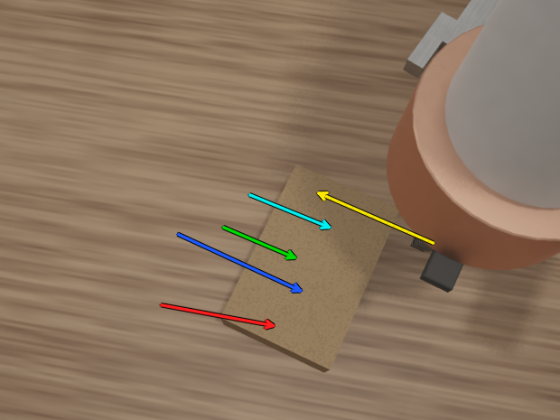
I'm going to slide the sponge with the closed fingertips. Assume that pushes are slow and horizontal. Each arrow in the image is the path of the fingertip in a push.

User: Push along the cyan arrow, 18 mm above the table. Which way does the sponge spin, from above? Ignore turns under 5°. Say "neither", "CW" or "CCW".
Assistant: CW
